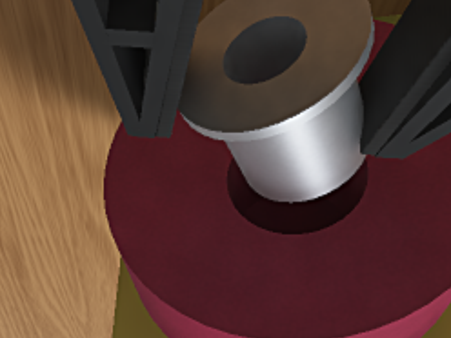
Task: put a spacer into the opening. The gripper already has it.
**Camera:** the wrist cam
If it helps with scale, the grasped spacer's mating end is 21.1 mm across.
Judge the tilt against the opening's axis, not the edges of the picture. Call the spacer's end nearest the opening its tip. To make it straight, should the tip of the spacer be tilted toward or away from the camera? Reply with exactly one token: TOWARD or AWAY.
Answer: AWAY

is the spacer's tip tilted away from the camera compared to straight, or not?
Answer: no

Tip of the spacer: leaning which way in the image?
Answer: Right

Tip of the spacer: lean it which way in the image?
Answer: Left

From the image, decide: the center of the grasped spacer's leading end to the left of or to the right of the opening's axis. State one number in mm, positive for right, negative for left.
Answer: 1

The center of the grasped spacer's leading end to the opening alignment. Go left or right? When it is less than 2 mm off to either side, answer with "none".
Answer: none

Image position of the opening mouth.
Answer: (295, 175)

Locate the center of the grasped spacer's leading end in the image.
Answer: (303, 149)

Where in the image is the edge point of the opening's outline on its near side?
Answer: (290, 234)

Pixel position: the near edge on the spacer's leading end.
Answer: (298, 201)

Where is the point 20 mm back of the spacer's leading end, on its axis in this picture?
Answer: (271, 70)

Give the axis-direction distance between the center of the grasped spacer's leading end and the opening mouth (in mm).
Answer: 8 mm

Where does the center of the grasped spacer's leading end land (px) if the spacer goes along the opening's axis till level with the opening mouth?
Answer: (301, 174)
